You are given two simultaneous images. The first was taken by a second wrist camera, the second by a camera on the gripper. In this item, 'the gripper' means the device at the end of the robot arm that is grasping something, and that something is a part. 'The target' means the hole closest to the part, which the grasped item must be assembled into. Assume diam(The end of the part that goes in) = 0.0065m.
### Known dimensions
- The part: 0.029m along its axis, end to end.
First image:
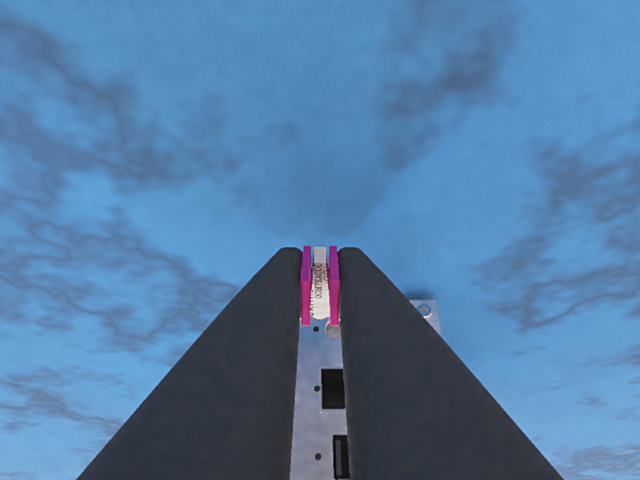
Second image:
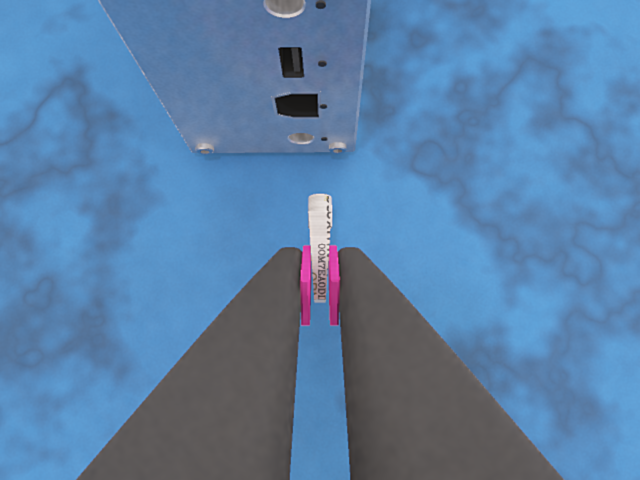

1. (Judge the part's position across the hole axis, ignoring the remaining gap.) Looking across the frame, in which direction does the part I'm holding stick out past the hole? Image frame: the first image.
To the left.
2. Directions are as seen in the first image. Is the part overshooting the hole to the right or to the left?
left
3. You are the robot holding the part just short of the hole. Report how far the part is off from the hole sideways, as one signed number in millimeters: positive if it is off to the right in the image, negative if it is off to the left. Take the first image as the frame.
-5 mm
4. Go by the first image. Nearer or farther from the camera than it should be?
nearer
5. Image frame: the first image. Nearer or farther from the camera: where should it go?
farther
